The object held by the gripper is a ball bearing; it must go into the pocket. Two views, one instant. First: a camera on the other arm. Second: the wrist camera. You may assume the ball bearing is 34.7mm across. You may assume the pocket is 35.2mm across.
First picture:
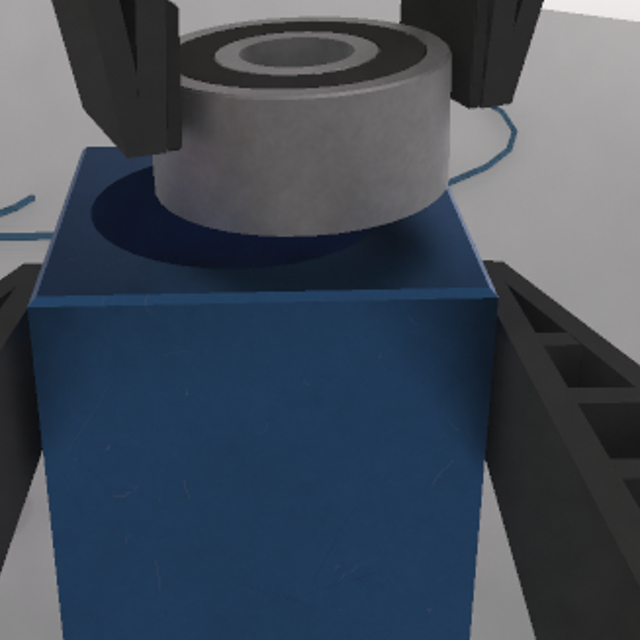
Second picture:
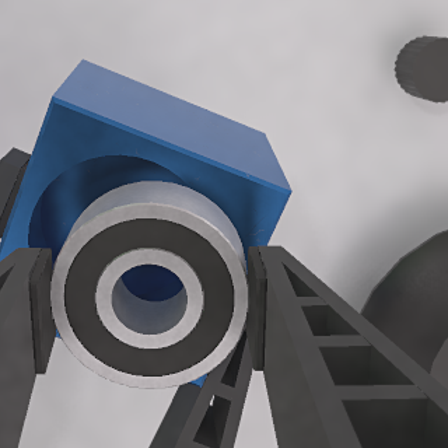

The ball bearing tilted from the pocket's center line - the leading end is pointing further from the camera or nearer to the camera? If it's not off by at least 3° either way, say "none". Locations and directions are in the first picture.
none
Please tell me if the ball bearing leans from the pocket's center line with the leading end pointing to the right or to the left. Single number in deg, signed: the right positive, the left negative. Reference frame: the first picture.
2
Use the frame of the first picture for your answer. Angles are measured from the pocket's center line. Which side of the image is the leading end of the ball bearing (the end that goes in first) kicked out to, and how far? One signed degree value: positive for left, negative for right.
-2°
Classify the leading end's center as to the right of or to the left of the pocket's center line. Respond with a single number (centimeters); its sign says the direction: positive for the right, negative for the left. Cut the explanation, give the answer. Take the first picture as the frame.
0.77
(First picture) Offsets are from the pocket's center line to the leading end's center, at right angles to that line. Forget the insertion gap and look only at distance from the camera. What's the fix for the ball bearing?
Move it away from the camera.
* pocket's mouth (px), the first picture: (238, 204)
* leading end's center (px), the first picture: (301, 177)
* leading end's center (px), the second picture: (154, 269)
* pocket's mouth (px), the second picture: (119, 243)
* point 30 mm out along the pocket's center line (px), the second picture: (107, 308)
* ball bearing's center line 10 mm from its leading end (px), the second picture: (151, 288)
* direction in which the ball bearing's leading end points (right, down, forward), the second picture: [-0.01, -0.31, 0.95]
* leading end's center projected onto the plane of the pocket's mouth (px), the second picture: (154, 262)
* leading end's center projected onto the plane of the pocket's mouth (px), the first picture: (301, 207)
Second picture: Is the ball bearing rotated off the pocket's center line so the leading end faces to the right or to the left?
right
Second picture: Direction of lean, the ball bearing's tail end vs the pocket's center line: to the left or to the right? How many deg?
2° left
